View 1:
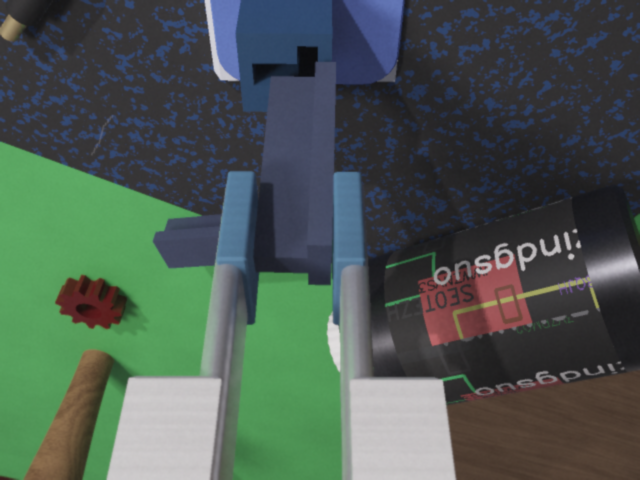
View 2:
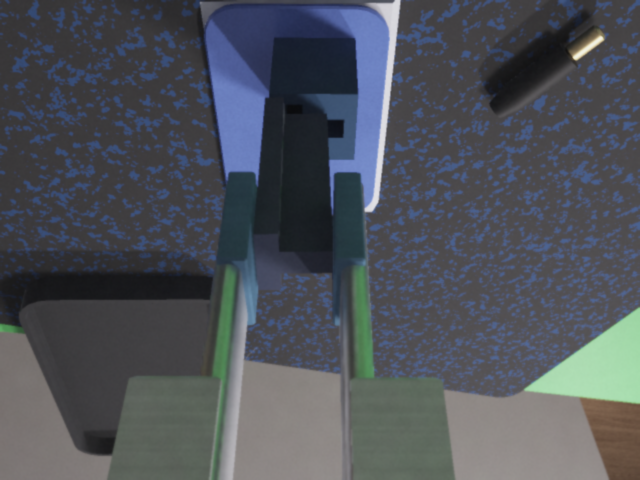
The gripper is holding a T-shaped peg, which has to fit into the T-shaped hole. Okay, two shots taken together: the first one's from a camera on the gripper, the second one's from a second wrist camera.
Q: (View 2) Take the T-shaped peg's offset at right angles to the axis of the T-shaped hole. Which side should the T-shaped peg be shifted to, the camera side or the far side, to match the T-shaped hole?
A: The far side, 2.4 mm.
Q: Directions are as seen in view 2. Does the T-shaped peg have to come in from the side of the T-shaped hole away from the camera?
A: No
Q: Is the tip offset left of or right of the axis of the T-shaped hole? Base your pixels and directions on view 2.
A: left
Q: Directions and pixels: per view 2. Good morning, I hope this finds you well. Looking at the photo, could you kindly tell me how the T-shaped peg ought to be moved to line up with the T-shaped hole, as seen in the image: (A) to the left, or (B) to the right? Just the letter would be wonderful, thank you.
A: B
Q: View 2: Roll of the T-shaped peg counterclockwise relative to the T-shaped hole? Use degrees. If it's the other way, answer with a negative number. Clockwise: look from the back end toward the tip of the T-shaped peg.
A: 0.1
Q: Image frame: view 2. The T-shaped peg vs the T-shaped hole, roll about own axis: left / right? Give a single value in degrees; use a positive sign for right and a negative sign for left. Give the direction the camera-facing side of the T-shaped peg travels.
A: -0.1
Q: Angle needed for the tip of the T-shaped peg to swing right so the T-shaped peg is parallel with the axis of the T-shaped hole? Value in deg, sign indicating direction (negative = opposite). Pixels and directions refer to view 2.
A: 1.1
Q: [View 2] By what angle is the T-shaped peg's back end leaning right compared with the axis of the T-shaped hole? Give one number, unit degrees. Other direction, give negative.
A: 1.1
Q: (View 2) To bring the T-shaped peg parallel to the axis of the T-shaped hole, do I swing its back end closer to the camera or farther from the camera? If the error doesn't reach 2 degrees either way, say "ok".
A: farther
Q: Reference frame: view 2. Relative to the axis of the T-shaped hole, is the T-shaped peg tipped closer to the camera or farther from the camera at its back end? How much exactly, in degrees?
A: 7.9 degrees closer
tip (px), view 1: [303, 86]
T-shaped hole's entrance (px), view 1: [285, 74]
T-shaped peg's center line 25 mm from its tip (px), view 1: [299, 160]
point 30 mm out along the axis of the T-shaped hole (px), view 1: [280, 152]
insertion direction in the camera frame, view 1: [0.01, -0.75, 0.66]
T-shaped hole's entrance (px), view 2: [313, 128]
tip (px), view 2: [296, 124]
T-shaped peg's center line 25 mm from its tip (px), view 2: [295, 179]
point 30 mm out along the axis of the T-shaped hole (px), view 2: [312, 208]
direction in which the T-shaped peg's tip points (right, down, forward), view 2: [-0.02, -0.68, 0.74]
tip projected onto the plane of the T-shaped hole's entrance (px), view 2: [296, 121]
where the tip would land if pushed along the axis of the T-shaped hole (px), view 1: [303, 83]
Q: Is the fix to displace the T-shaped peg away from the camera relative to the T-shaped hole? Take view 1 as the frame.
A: No
